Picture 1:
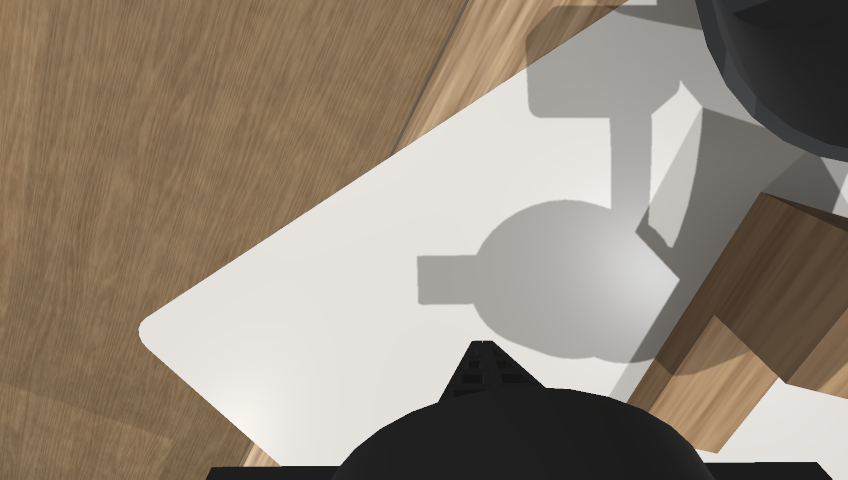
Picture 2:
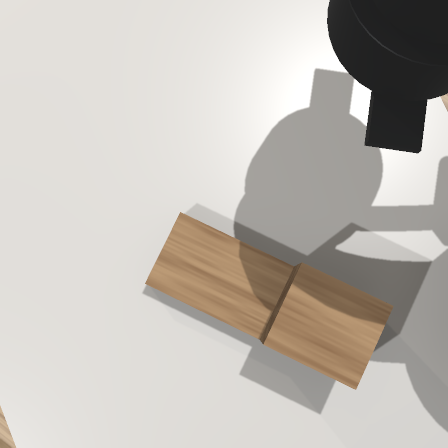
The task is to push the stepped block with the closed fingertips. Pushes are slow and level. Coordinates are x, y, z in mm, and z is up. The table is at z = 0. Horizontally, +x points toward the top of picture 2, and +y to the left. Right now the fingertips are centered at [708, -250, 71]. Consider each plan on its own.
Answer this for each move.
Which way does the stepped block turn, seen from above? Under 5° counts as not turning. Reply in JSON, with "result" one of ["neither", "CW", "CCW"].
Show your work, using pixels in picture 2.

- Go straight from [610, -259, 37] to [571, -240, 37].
Center of mass: [291, 309]
Path: [390, 257] to [357, 329]
Looking along the push, its line passes 36 mm left of the center of mass.
Pushing on the left turns it clockwise.
Answer: {"result": "CW"}

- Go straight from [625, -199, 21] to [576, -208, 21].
Center of mass: [291, 309]
Path: [278, 233] to [295, 317]
Looking along the push, its line passes 2 mm left of the center of mass.
The fingertip meets that side 53° from head-on, so it slides along it, and the force ends up left of the center of mass.
That turns it clockwise.
Answer: {"result": "CW"}
